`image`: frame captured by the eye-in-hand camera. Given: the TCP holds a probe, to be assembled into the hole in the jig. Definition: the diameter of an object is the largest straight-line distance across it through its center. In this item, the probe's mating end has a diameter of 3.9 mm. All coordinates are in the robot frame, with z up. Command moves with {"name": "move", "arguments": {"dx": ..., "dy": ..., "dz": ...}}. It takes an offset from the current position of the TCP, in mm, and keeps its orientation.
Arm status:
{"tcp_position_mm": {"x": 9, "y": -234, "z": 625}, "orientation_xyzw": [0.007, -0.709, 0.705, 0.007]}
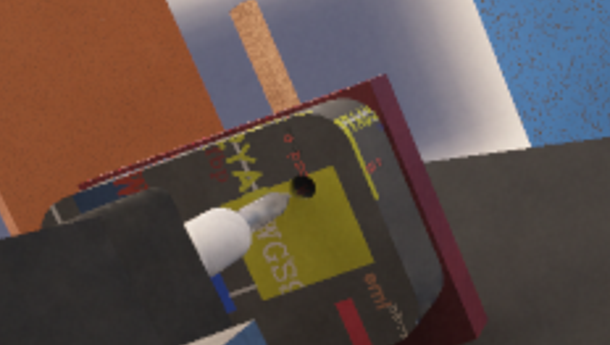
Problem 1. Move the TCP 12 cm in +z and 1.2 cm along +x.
{"name": "move", "arguments": {"dx": 12, "dy": 0, "dz": 120}}
